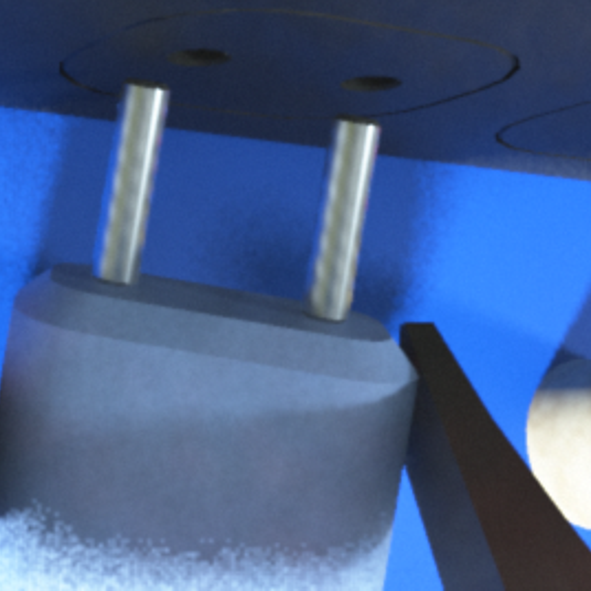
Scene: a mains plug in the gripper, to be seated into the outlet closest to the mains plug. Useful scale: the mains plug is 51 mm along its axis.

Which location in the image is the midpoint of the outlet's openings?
[287, 71]
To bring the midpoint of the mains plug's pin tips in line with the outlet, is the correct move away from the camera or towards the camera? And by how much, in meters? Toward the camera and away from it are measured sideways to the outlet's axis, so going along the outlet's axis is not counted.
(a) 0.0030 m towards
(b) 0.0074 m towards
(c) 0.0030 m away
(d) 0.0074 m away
c
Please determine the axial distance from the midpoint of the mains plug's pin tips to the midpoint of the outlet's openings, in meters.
0.0033
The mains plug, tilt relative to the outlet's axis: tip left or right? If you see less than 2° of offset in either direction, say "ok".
Right
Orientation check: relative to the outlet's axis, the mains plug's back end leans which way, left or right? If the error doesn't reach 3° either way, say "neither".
Left
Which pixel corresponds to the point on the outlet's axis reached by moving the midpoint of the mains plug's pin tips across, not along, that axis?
[288, 105]
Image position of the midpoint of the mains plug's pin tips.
[252, 98]
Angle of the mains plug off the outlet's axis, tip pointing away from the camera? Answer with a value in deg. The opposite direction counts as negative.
-17
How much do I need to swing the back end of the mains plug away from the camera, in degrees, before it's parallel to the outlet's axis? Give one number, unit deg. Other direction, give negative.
-17
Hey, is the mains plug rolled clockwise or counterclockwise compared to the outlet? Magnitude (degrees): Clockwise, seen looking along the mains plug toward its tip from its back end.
28° counterclockwise
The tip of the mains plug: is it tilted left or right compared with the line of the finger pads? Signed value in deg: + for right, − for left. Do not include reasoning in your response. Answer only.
+10
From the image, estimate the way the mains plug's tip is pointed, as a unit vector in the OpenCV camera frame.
[0.17, -0.99, -0.01]
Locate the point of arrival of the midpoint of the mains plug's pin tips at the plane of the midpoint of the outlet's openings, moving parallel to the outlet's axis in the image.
[251, 63]
